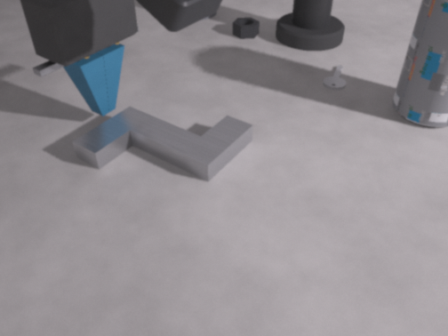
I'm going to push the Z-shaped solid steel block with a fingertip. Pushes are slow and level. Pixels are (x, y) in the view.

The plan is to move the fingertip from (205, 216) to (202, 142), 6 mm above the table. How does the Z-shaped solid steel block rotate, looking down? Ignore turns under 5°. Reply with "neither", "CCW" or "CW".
CCW
